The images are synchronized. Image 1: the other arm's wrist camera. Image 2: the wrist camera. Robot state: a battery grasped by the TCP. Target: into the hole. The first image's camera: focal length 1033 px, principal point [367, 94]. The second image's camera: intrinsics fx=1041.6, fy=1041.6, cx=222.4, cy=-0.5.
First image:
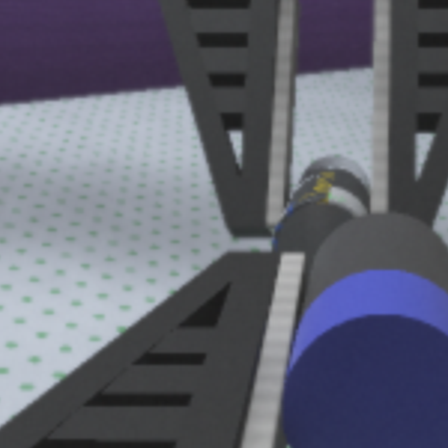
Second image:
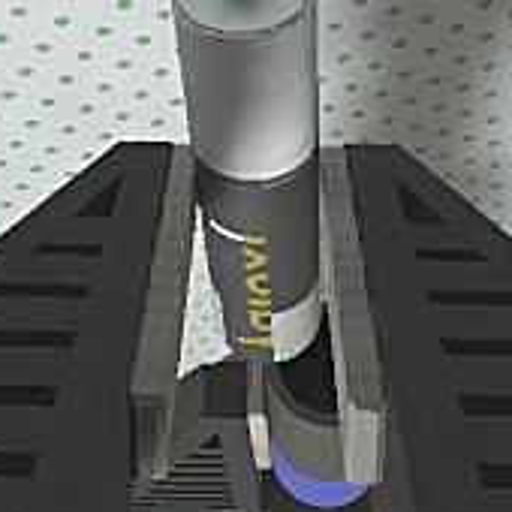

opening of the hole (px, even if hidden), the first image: [384, 283]
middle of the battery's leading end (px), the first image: [322, 247]
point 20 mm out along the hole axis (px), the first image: [384, 226]
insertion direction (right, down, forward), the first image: [-0.02, 0.14, -0.99]
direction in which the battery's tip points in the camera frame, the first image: [0.00, 0.04, -1.00]
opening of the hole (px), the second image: [329, 361]
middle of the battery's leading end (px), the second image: [267, 315]
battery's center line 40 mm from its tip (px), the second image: [246, 26]
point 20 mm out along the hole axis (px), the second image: [335, 273]
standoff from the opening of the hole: 11.4 mm
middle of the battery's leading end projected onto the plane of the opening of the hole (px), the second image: [269, 362]
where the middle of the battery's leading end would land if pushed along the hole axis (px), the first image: [314, 282]
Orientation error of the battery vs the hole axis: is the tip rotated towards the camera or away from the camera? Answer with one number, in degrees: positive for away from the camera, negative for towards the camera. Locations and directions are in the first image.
-6
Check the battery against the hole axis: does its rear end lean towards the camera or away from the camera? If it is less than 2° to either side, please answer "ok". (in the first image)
away
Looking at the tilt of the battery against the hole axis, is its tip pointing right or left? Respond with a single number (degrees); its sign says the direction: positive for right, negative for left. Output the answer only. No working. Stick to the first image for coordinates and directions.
1
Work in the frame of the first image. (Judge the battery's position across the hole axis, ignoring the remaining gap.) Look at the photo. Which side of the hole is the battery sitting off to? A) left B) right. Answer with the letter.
A
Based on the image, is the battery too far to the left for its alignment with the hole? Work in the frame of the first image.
Yes
